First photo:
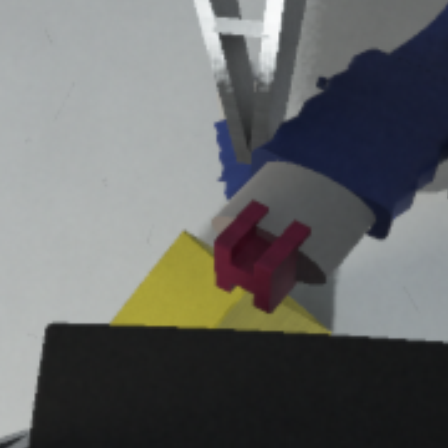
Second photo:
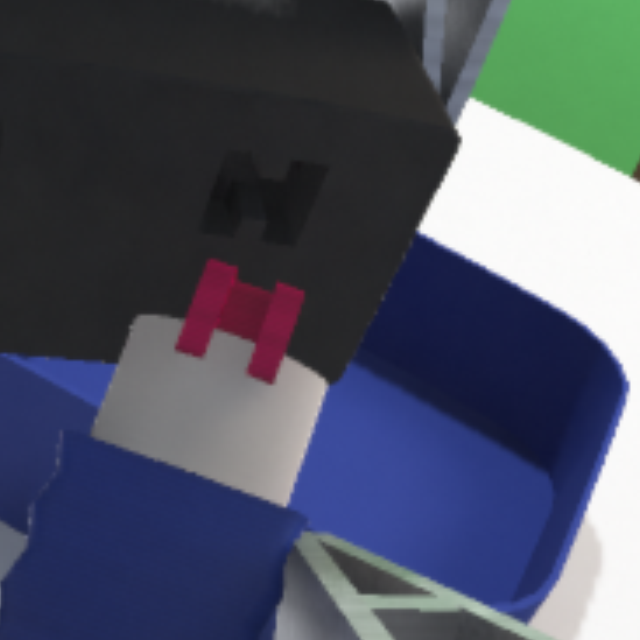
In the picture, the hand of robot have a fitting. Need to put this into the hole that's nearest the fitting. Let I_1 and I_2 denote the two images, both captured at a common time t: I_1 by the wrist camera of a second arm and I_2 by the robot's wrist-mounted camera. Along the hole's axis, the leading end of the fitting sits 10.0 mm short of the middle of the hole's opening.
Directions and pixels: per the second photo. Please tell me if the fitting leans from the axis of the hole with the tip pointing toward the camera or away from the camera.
Toward
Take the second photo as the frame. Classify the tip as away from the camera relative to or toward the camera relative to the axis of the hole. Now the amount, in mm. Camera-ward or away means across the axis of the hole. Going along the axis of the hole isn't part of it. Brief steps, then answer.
The second photo: tip at (252, 295), hole at (262, 199)
The first photo: tip at (241, 279), hole at (208, 349)
Let g be the gap along the axis, d the offset away from the second photo's camera, and s the offset to the right in the second photo
s ≈ -3.3 mm
In the second photo it looks 8.1 mm out along the axis: 0.64 g + 0.77 d + 0.02 s = 8.1
In the first photo it looks 9.3 mm out along the axis: 0.98 g - 0.19 d + 0.03 s = 9.3
Solving: g = 10.0 mm, d = 2.3 mm
Answer: Away, 2.3 mm
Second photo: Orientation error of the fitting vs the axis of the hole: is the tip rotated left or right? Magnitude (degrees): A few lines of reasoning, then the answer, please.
Tip at (252, 295)
30 mm back along its center line: (138, 603)
If it were straight, that would be at (317, 568)
The difference has a component of 192.7 px left
At about 12.55 px/mm, that's 192.7 / 12.55 = 15.4 mm
Its rear end leans asin(15.4 / 30) = 31° that way, so its tip points right
Answer: Right, 31°
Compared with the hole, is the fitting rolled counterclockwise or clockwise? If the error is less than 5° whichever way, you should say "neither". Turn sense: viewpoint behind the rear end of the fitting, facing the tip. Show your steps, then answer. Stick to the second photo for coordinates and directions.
Across its tip, its midline runs from (207, 279) to (296, 310)
Matched to the hole, that would run from (209, 276) to (294, 313)
So it's rolled about 10° counterclockwise
Answer: Counterclockwise
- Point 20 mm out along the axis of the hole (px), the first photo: (230, 196)
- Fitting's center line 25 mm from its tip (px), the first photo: (341, 168)
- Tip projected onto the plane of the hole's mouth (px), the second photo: (234, 225)
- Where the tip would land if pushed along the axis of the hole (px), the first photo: (231, 356)
